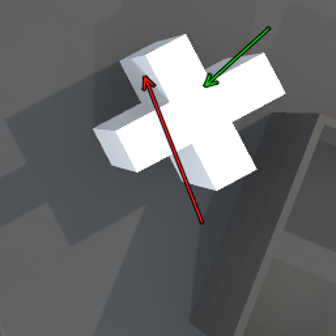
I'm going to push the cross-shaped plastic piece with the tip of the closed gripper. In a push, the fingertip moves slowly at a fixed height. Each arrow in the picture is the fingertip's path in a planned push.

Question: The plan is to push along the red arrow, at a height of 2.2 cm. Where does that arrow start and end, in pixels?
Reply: From (202, 222) to (145, 77)

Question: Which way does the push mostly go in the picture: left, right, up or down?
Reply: up

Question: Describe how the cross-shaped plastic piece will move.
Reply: It slides, and turns clockwise by about 35° (seen from above).
